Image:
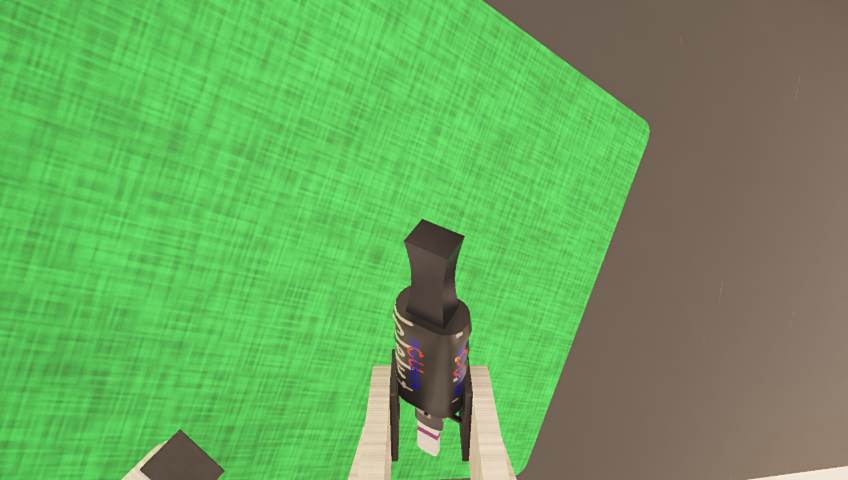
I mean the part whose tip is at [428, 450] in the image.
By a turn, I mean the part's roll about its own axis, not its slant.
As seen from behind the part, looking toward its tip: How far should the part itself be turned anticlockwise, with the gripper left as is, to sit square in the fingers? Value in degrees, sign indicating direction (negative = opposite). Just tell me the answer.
30

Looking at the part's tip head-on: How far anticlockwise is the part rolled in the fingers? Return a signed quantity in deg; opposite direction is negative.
30

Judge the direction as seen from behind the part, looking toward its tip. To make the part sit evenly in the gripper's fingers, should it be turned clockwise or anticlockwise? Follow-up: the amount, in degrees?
Anticlockwise, 30 degrees
